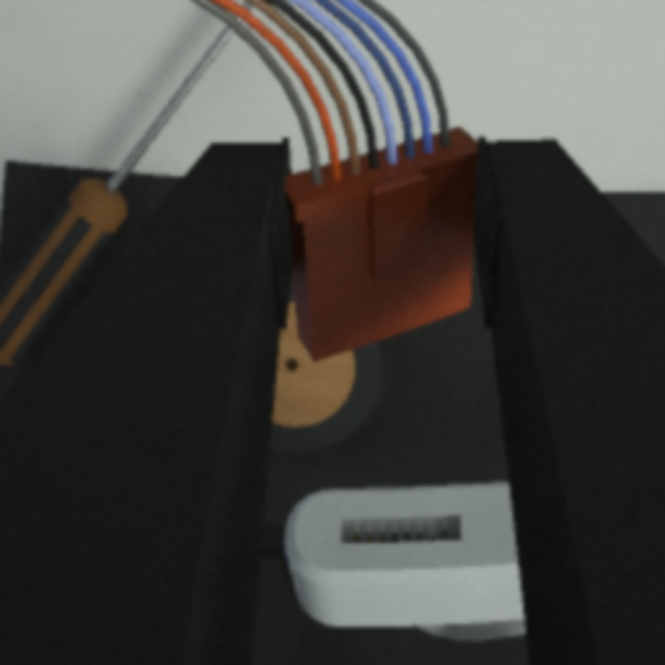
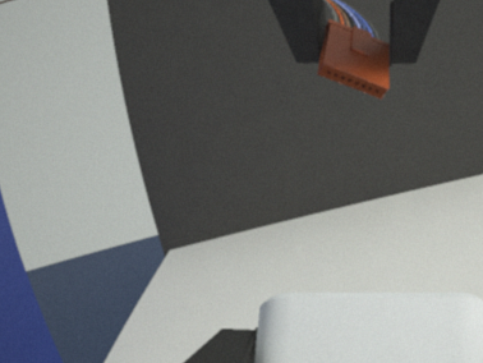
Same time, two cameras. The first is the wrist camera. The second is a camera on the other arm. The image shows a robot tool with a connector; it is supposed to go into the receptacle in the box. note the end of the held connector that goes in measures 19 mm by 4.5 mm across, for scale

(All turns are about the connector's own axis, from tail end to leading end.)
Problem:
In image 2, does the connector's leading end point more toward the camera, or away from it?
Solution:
Toward
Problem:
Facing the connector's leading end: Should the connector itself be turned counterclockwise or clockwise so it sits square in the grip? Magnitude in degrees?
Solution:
27° counterclockwise
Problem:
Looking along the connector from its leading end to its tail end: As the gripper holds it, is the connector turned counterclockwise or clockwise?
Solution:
Clockwise
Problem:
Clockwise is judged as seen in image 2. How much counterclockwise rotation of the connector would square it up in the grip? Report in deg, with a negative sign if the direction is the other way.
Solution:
+27
